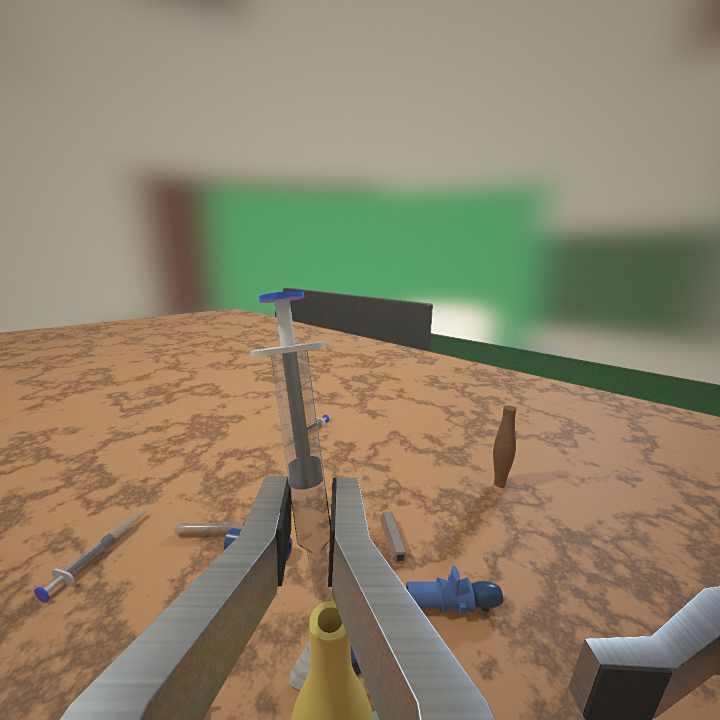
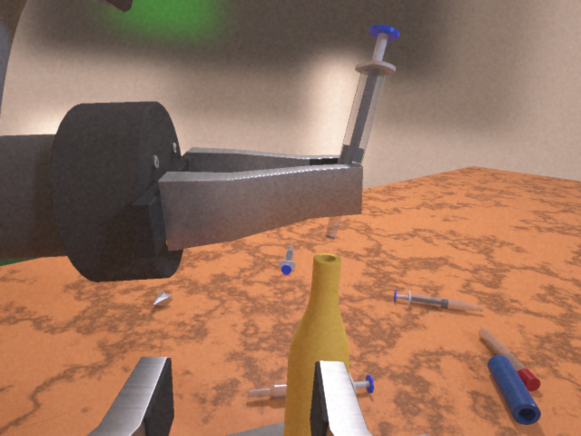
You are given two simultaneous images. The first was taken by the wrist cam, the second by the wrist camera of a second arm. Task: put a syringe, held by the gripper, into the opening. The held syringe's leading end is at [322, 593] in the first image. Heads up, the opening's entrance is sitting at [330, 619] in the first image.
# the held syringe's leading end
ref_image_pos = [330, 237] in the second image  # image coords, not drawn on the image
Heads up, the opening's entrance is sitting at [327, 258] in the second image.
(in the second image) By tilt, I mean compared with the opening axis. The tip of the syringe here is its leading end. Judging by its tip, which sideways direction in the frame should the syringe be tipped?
Right

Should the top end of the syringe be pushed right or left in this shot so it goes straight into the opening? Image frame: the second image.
Left.

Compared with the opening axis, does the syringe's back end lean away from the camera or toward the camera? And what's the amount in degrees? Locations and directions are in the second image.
away, 9°

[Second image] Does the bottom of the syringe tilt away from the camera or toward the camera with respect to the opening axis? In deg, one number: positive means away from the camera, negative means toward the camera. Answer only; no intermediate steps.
-9

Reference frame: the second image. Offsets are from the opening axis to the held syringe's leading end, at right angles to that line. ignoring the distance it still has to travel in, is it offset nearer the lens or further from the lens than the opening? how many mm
further from the lens, 2 mm
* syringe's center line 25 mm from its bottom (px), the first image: [311, 516]
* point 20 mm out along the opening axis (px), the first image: [329, 568]
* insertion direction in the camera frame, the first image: [0.00, 0.96, 0.27]
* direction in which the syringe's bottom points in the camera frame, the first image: [0.12, 0.99, 0.07]
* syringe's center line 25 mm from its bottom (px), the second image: [344, 184]
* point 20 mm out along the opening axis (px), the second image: [331, 216]
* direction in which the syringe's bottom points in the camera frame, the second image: [-0.24, 0.96, 0.14]
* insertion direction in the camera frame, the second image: [-0.05, 0.96, 0.28]
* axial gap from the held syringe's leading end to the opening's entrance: 9 mm
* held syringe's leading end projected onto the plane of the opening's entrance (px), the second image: [328, 256]
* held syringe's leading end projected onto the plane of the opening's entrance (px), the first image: [323, 617]
